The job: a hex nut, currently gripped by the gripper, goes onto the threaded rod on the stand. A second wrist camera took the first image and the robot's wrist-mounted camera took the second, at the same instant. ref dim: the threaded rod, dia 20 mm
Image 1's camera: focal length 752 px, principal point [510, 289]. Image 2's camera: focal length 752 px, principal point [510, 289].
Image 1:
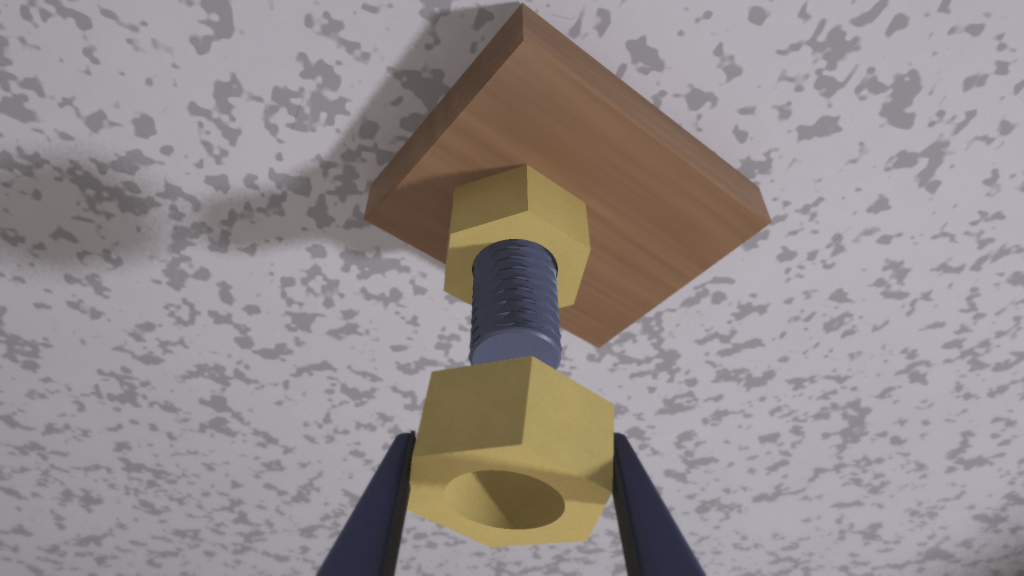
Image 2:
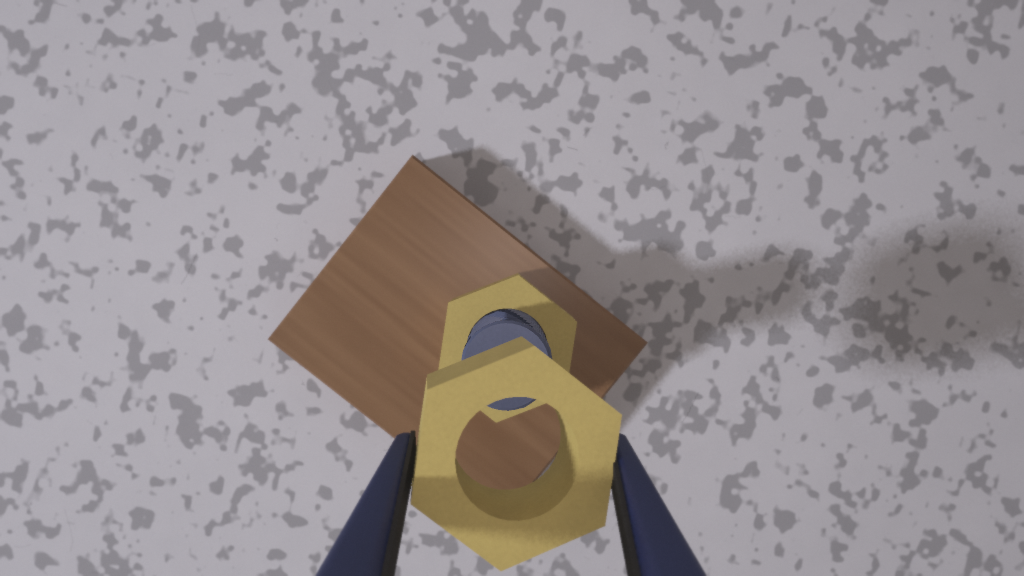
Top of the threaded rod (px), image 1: [515, 360]
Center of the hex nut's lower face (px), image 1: [515, 415]
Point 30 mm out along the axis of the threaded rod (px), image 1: [516, 489]
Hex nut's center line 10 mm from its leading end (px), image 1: [509, 464]
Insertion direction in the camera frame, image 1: [0.00, -0.72, 0.70]
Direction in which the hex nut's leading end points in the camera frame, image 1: [0.11, -0.73, 0.68]
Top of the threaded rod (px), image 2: [506, 366]
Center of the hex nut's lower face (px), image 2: [506, 435]
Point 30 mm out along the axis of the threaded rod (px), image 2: [505, 392]
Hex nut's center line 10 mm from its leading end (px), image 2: [512, 448]
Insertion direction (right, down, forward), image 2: [0.00, -0.05, 1.00]
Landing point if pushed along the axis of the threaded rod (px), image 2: [507, 411]
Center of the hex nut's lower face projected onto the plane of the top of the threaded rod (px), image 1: [515, 330]

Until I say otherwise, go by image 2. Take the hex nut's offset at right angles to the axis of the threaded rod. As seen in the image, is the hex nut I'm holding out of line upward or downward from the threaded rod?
downward

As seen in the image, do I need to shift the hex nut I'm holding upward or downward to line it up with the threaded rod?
upward

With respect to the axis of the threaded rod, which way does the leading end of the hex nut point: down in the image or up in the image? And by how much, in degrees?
1 degree down

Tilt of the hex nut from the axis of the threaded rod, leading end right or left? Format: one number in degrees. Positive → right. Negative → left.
-6

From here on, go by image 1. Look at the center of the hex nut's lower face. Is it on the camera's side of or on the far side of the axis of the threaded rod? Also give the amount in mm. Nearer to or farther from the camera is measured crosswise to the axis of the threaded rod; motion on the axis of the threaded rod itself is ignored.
9.7 mm to the camera's side

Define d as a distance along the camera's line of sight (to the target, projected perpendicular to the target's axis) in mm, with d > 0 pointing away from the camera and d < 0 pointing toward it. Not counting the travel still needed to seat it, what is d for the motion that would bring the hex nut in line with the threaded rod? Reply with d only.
9.7
